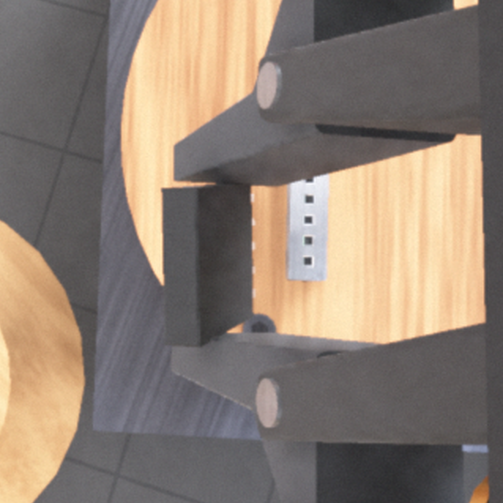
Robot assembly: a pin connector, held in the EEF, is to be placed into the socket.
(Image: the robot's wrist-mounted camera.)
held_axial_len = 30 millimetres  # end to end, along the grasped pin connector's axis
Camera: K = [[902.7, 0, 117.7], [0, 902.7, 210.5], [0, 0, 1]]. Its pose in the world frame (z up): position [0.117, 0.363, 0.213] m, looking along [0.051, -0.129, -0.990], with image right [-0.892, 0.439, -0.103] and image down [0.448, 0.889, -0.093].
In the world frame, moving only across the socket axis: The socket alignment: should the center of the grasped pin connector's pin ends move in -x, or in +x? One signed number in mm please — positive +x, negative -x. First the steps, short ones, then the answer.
Move right ≈ 10.6 mm, along [-0.90, 0.44, 0.00]
Move down in the image ≈ -5.4 mm, along [0.44, 0.90, 0.00]
x: 10.6 × -0.9 + -5.4 × 0.44 = -11.9 mm
Answer: -11.9

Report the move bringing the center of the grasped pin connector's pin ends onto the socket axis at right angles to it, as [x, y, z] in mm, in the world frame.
[-11.9, -0.2, 0.0]

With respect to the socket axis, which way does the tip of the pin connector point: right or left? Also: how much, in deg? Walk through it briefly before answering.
Tip at (251, 245)
30 mm back along its center line: (180, 267)
If it were straight, that would be at (262, 231)
The difference has a component of 81.9 px left
At about 8.76 px/mm, that's 81.9 / 8.76 = 9.3 mm
Its tail end leans asin(9.3 / 30) = 18° that way, so its tip points right
Answer: right, 18 deg

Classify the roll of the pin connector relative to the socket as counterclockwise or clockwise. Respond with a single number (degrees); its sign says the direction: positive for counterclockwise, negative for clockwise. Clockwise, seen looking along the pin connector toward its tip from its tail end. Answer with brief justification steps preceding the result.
Across its tip, its midline runs from (250, 194) to (251, 296)
Matched to the socket, that would run from (251, 194) to (250, 296)
So it's rolled about 1° counterclockwise
Answer: 1

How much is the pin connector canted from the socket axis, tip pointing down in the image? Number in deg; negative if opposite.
-8

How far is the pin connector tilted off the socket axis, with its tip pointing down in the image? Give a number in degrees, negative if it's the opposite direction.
-8

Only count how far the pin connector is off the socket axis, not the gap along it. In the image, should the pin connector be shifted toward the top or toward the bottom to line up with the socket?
Toward the top

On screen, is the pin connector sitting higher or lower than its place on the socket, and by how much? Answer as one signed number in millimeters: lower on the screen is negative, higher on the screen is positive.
-5.4 mm

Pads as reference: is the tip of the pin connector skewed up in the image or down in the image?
up

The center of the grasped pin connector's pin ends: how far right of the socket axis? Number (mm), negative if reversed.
-10.6

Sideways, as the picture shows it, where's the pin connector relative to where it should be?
Too far left
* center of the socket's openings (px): (308, 219)
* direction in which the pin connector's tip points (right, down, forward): [0.41, -0.05, 0.91]

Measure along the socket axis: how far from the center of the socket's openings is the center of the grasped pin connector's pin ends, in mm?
Can't tell exactly when looking along the axis: probably 17 to 34 mm. A look from the side would help.
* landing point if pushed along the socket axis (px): (245, 252)
